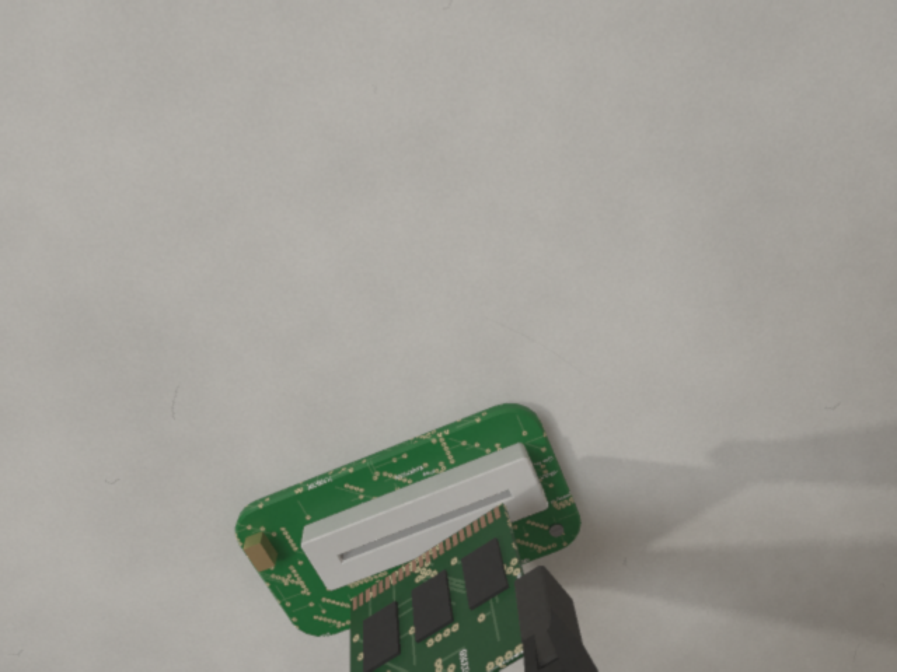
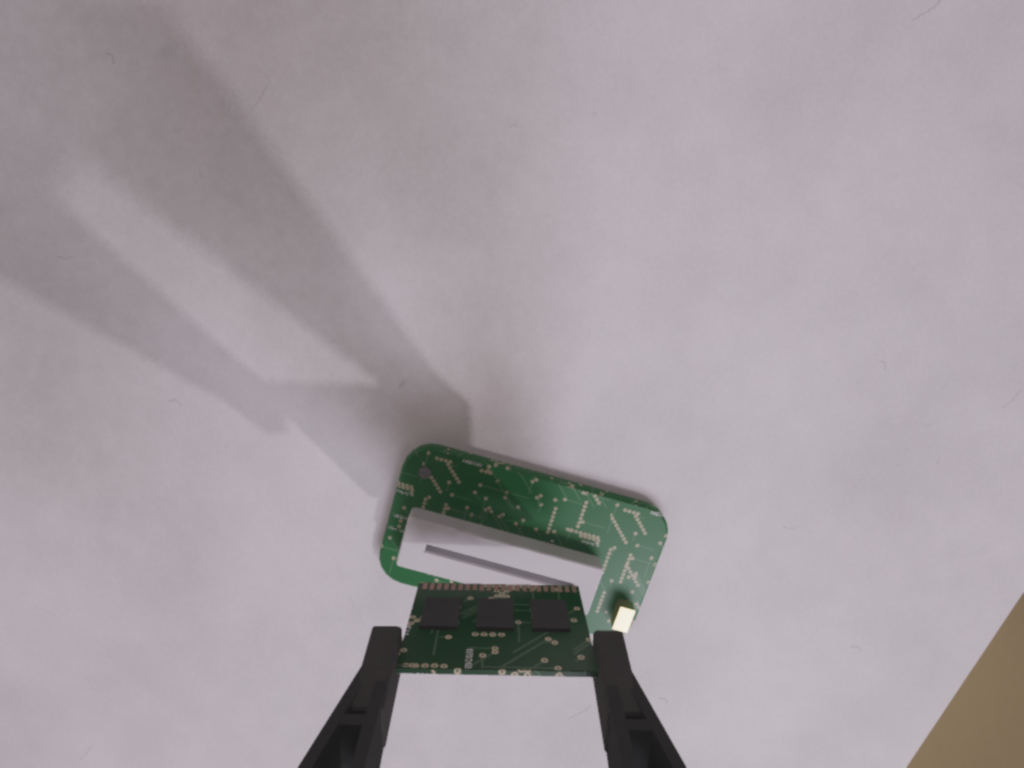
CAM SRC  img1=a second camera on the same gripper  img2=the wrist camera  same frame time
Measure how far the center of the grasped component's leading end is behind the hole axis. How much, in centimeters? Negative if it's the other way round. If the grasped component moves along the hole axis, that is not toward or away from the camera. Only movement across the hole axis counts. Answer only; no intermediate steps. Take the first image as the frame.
+0.01

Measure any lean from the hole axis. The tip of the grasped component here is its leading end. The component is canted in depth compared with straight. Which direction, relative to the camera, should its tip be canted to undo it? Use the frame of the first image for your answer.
Away from the camera

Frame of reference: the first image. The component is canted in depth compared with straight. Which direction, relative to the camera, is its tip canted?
Toward the camera

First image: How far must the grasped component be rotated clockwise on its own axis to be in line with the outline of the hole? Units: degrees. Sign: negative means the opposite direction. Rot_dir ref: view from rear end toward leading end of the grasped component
+15

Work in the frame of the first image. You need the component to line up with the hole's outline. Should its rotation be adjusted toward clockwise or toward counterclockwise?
It should be adjusted toward clockwise.

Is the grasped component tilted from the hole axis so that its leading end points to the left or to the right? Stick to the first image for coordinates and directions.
left

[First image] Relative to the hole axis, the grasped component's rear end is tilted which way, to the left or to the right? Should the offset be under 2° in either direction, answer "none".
none

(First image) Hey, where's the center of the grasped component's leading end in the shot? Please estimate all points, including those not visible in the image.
(426, 553)

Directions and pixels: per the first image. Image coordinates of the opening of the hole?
(424, 526)

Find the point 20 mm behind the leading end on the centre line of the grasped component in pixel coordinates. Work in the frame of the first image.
(433, 621)

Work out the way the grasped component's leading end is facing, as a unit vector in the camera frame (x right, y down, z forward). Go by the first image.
[-0.11, -0.47, 0.88]

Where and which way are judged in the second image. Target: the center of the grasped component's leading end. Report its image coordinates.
(498, 586)

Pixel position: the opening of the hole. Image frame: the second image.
(499, 567)

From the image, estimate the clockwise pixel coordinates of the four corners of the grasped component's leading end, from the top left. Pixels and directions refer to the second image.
(420, 582), (577, 585), (576, 590), (420, 587)

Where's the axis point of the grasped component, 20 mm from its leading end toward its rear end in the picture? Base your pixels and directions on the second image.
(497, 625)

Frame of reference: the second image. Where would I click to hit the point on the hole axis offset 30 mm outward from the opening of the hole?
(495, 631)

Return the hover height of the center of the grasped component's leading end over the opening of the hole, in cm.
0.99 cm

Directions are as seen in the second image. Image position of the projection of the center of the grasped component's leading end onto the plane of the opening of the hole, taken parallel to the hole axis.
(499, 567)

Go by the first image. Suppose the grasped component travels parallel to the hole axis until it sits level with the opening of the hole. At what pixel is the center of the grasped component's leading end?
(424, 527)

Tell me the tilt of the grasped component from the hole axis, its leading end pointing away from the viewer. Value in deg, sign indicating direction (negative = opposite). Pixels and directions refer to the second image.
+5
